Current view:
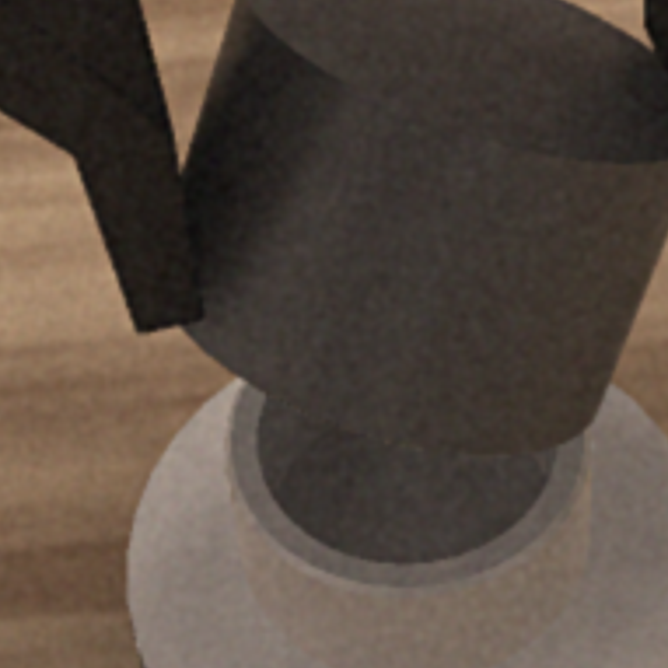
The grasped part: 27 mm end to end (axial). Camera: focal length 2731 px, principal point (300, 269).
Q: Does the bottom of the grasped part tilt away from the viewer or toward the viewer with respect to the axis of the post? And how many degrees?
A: Toward, 27°
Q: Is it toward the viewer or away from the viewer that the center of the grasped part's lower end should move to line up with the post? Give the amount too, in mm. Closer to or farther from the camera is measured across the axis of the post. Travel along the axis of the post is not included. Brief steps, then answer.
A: Bottom at (378, 327), post at (406, 434)
Gap along the axis ≈ 16.9 mm
Pushed straight on, it lands at (387, 438)
Its miss has a component of 2.2 px toward the viewer
Scale that way ≈ 9.22 px/mm
Offset = 2.2 / 9.22 = 0.2 mm
Answer: Away, 0.2 mm
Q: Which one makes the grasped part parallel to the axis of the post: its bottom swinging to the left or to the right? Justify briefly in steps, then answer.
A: Bottom at (378, 327)
20 mm back along its center line: (451, 120)
If it were straight, that would be at (365, 179)
The difference has a component of 90.7 px to the right
At about 12.37 px/mm, that's 90.7 / 12.37 = 7.3 mm
Its upper end leans asin(7.3 / 20) = 21° that way, so its bottom points to the left
Answer: Right
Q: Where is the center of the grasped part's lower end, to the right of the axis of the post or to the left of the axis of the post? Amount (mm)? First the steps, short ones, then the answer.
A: Bottom at (378, 327), post at (406, 434)
Gap along the axis ≈ 16.9 mm
Pushed straight on, it lands at (387, 438)
Its miss has a component of 20.0 px to the left
Scale that way ≈ 11.08 px/mm
Offset = 20.0 / 11.08 = 1.8 mm
Answer: Left, 1.8 mm
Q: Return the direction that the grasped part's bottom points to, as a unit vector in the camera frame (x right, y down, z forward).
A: [-0.29, 0.86, 0.42]
